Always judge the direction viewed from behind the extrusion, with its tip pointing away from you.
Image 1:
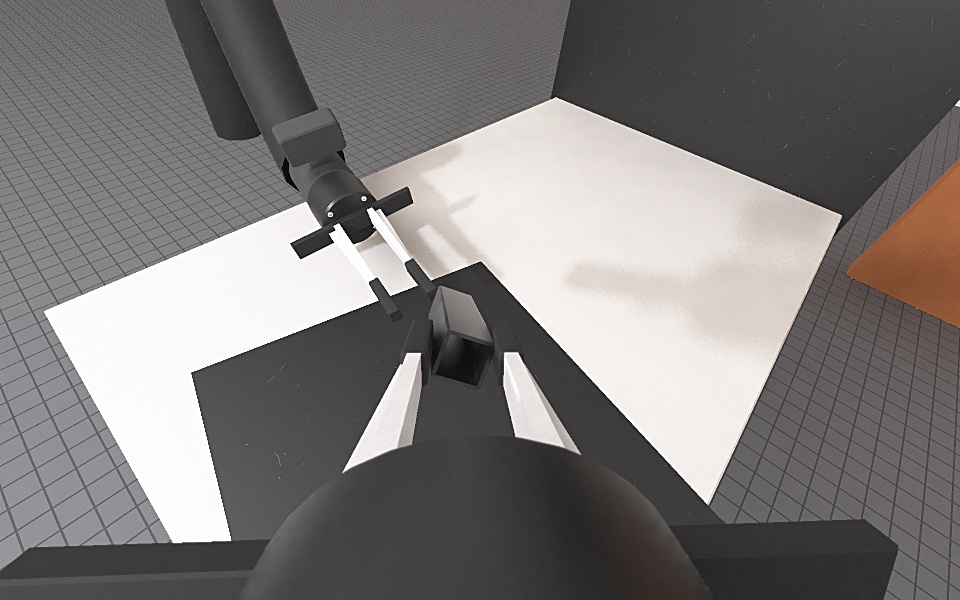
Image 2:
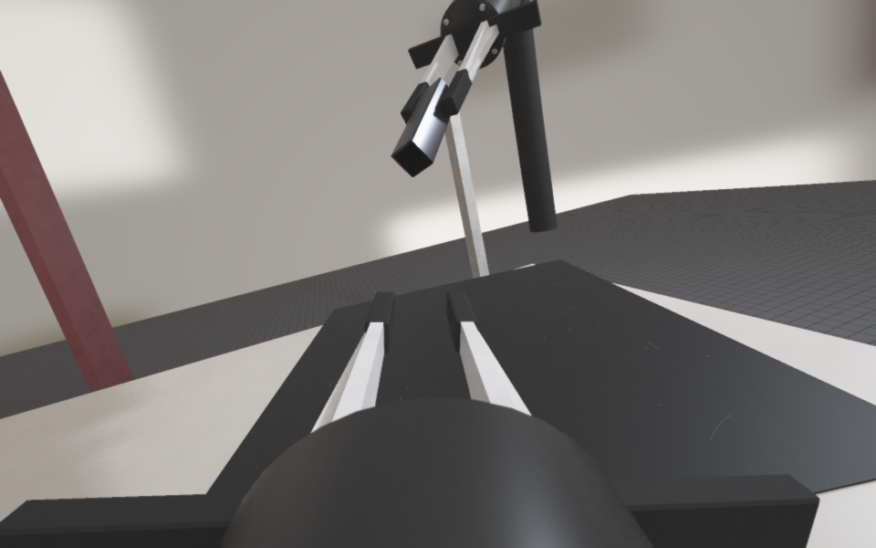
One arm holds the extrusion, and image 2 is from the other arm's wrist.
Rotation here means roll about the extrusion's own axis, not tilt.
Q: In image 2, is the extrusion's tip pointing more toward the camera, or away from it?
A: Toward
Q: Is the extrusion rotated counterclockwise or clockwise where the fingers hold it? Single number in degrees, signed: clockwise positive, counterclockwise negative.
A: 19.7
